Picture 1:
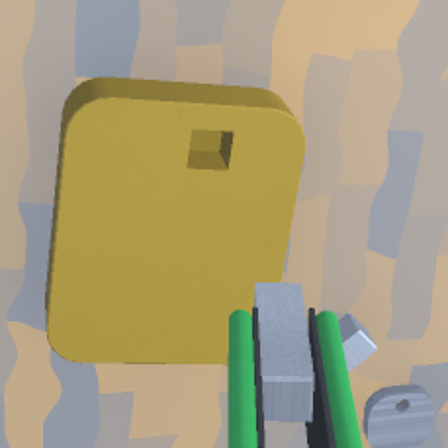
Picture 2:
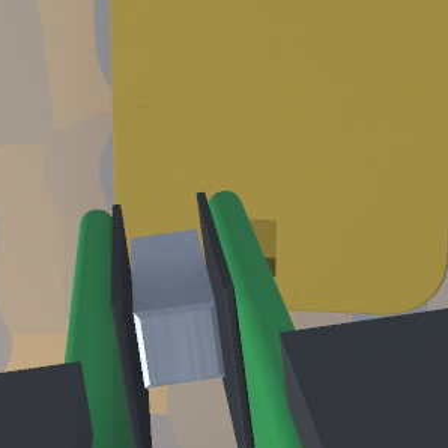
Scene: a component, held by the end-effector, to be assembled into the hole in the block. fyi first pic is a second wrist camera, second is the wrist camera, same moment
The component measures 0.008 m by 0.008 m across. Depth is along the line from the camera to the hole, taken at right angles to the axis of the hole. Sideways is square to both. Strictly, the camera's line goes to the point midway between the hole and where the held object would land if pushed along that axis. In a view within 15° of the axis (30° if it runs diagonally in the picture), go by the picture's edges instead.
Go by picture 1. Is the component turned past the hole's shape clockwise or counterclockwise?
counterclockwise
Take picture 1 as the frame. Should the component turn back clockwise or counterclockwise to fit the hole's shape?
clockwise
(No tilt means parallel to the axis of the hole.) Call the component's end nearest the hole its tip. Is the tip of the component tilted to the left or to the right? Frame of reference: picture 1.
The tip is tilted to the right.
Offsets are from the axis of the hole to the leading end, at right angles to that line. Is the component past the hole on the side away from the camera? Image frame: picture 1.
Yes
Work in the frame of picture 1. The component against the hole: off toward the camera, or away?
away
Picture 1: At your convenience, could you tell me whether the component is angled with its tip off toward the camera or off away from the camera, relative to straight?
Away
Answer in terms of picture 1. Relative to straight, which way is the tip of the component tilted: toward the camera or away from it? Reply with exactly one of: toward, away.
away
